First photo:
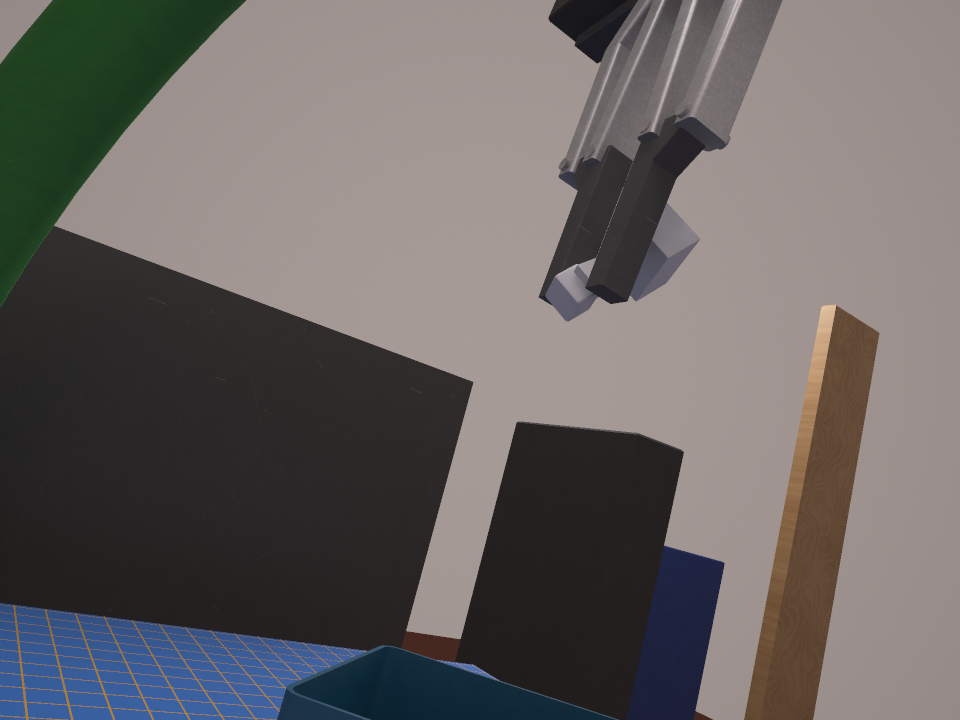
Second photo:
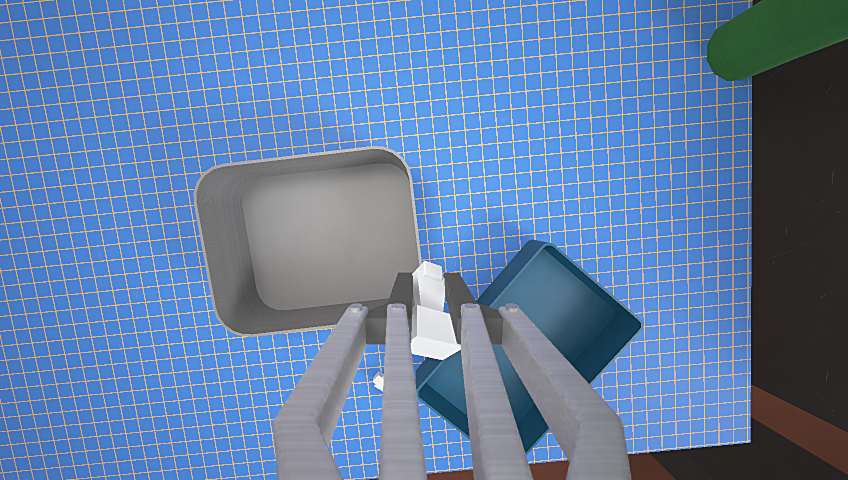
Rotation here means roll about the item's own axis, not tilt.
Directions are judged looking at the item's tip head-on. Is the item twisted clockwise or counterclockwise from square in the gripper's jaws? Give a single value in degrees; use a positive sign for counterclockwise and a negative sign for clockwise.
29
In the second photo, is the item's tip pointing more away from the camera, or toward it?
away
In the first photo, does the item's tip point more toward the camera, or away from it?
toward
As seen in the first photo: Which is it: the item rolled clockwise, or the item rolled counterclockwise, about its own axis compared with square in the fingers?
counterclockwise
